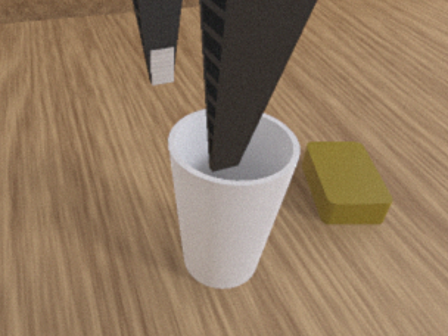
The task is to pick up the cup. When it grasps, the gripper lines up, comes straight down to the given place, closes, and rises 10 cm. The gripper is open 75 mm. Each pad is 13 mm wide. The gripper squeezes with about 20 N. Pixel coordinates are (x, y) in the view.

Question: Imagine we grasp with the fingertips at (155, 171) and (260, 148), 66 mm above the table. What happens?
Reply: It slips out as the fingers close.
